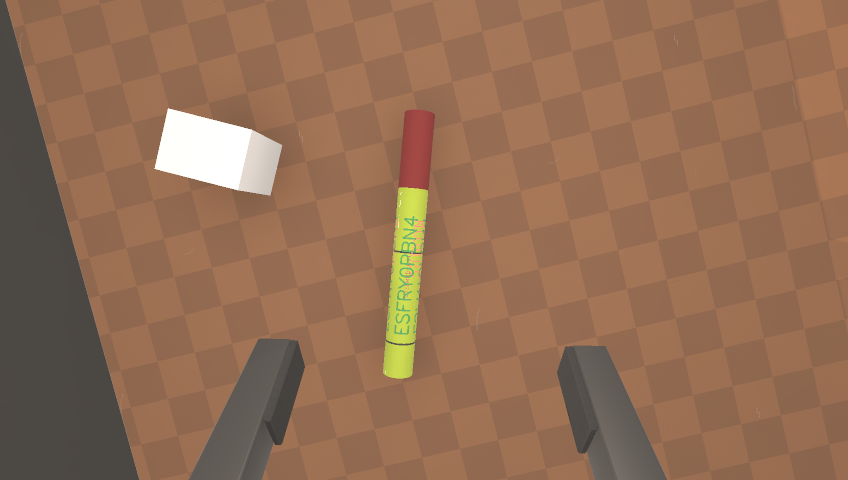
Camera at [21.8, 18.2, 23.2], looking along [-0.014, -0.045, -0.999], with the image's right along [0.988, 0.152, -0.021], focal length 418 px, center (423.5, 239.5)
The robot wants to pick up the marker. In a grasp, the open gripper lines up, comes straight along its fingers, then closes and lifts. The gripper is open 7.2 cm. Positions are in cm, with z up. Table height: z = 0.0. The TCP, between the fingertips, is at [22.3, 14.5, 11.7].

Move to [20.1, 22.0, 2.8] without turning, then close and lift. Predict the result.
The fingers miss it, and close on air.

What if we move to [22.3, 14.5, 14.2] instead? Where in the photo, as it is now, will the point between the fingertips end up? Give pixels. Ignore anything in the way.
[429, 391]

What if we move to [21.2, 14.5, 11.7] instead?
[390, 349]

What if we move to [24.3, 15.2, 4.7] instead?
[478, 297]

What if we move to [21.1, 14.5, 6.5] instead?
[402, 309]
